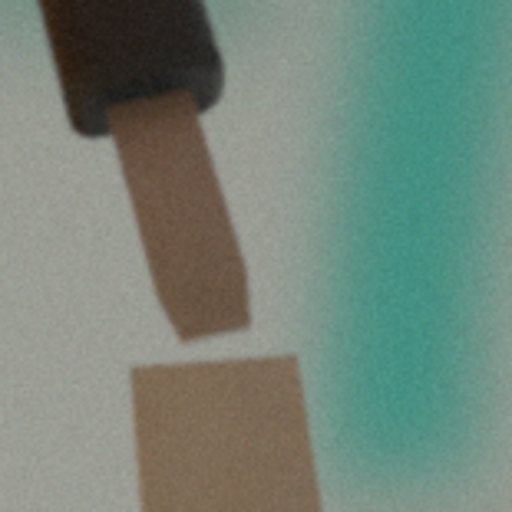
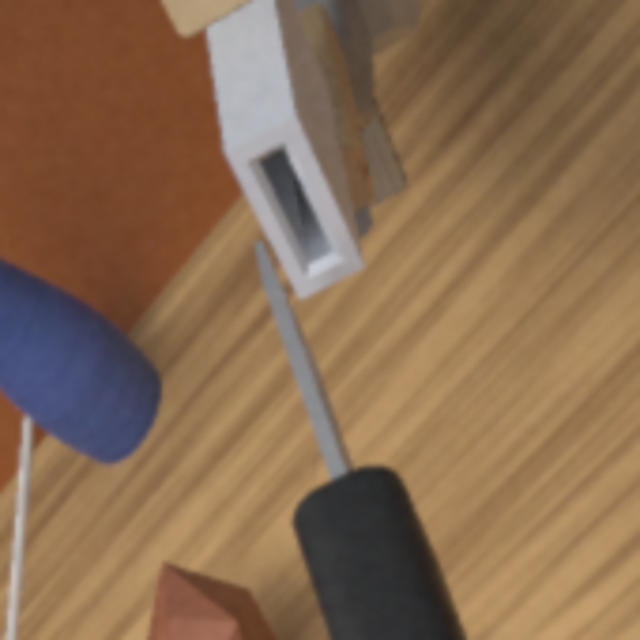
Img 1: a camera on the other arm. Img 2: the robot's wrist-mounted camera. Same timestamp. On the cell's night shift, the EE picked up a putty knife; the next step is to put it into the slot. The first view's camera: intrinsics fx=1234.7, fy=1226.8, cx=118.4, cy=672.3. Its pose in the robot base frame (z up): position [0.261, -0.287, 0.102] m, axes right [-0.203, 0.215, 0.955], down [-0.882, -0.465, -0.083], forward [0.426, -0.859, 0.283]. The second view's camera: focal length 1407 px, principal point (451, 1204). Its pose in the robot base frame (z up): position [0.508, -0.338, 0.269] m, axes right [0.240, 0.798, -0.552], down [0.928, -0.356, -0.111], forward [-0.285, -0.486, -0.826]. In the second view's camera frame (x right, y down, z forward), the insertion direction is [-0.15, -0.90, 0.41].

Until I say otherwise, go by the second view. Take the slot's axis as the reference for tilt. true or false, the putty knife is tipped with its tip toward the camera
true
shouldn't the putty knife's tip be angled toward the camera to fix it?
no
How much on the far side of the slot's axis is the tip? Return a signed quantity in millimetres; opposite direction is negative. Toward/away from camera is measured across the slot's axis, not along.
0
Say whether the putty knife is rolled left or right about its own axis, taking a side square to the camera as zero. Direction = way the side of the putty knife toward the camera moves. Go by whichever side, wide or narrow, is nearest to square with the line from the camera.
left
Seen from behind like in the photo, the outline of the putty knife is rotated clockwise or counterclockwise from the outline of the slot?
clockwise
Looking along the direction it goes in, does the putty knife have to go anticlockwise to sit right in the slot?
Yes
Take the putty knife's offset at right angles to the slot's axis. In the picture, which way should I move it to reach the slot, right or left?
right
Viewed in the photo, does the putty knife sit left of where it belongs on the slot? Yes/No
Yes
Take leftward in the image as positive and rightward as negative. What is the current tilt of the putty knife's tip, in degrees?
8°
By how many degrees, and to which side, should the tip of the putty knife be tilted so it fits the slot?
8° to the right
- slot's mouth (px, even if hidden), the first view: (212, 387)
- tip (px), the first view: (216, 335)
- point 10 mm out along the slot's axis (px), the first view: (204, 321)
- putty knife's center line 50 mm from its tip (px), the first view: (131, 44)
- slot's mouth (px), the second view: (297, 212)
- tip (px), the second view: (272, 274)
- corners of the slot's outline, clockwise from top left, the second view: (258, 165), (284, 151), (334, 256), (309, 269)
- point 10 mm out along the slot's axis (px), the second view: (307, 266)
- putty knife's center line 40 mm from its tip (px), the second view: (367, 544)
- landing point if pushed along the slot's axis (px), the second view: (262, 214)
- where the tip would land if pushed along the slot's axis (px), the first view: (225, 407)
